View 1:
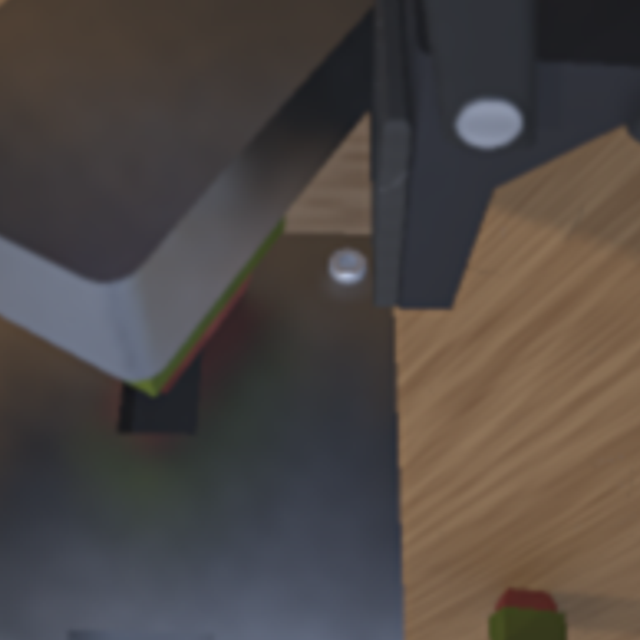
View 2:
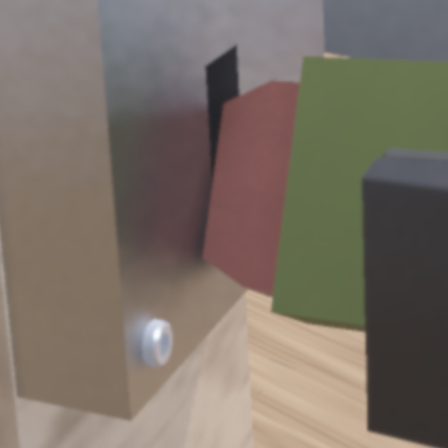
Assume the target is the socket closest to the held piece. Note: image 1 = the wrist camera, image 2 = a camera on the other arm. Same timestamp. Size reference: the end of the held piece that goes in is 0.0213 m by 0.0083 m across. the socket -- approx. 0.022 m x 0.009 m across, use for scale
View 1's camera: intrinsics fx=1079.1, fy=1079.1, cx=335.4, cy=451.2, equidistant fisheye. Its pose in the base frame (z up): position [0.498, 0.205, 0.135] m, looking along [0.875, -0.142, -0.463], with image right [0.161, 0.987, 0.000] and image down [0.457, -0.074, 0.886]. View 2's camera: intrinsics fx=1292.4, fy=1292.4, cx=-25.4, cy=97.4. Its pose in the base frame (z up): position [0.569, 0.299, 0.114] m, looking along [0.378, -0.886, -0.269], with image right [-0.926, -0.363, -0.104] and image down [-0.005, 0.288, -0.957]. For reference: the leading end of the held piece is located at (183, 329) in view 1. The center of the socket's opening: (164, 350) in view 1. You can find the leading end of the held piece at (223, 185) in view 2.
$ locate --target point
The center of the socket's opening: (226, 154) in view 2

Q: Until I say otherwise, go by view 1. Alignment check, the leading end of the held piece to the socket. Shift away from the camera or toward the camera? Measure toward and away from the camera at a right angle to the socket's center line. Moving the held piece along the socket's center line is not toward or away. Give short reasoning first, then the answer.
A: View 1: tip at (183, 329), socket at (164, 350)
View 2: tip at (223, 185), socket at (226, 154)
Let g be the gap along the axis, d the offset away from view 1's camera, and s the offset to the right in view 1
s ≈ 2.7 mm
In view 1 it looks 1.9 mm out along the axis: 0.56 g + 0.83 d - 0.02 s = 1.9
In view 2 it looks -0.1 mm out along the axis: 0.93 g + 0.2 d - 0.3 s = -0.1
Solving: g = 0.3 mm, d = 2.2 mm
Final answer: Toward
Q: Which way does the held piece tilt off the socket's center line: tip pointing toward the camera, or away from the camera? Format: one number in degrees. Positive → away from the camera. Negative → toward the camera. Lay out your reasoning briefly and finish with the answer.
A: If it were straight, the held piece would be seen about 35° from end-on
It's seen about 35° from end-on
Its rear end leans 35 - 35 = 0°
Final answer: 0
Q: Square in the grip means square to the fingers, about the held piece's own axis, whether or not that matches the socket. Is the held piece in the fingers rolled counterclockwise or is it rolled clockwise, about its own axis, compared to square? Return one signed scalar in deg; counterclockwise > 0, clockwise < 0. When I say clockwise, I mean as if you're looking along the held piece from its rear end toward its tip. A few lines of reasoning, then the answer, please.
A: Across its tip, its midline runs from (161, 318) to (206, 340)
Square in the fingers, that would run from (156, 329) to (211, 329)
So it's rolled about 30° clockwise
Final answer: -30
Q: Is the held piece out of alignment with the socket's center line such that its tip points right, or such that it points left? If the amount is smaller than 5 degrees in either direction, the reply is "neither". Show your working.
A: Tip at (183, 329)
30 mm back along its center line: (147, 150)
If it were straight, that would be at (154, 151)
The difference has a component of 6.5 px left
At about 10.66 px/mm, that's 6.5 / 10.66 = 0.6 mm
Its rear end leans asin(0.6 / 30) = 1° that way, so its tip points right
Final answer: neither
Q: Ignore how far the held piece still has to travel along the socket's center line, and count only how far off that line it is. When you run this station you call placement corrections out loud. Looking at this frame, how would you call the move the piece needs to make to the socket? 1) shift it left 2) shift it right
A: 1
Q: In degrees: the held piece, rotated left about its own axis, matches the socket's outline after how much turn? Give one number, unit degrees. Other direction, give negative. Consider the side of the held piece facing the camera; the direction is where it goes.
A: -30
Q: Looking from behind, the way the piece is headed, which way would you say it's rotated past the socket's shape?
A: Clockwise.
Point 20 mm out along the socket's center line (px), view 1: (141, 242)
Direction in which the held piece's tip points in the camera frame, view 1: [0.00, 0.47, 0.88]
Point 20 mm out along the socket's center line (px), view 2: (419, 170)
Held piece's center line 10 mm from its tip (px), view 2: (317, 194)
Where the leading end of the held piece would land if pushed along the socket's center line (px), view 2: (220, 185)
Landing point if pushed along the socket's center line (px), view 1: (184, 330)
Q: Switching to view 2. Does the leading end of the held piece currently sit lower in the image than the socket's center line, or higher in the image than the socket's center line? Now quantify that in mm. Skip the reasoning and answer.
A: Lower, 3.4 mm
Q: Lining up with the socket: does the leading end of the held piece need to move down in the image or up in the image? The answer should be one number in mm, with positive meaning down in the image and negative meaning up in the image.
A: -3.4
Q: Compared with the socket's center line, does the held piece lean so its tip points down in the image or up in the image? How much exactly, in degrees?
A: 0 degrees
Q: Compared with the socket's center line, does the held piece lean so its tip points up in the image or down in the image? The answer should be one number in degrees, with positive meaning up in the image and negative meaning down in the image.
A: 0
